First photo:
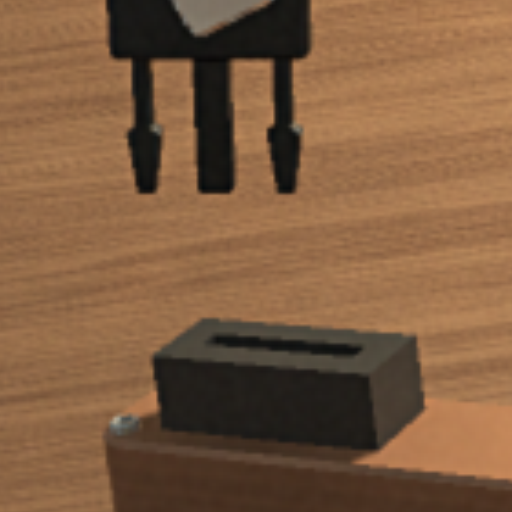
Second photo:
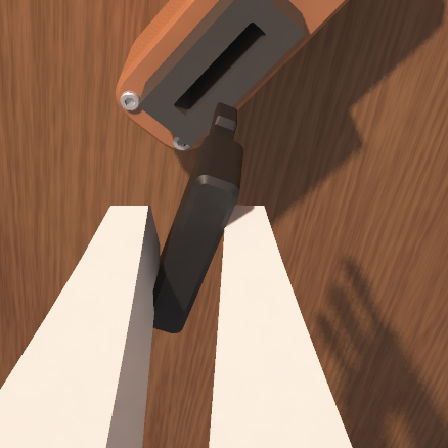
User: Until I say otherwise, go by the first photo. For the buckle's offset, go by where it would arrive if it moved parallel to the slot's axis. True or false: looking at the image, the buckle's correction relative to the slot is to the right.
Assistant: True
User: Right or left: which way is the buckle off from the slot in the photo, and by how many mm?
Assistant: Left, 7.3 mm
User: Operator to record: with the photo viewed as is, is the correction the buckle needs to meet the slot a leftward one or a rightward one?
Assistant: Rightward
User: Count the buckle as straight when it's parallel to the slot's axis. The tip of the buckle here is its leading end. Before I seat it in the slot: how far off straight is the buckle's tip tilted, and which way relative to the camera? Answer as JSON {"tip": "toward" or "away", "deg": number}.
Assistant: {"tip": "toward", "deg": 1.6}
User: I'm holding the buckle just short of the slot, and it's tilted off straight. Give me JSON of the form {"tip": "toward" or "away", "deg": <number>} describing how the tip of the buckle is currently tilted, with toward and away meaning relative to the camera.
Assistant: {"tip": "toward", "deg": 1.6}
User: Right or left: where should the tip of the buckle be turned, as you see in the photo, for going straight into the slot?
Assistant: right
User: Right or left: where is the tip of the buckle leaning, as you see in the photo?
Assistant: left
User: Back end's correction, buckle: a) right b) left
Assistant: b
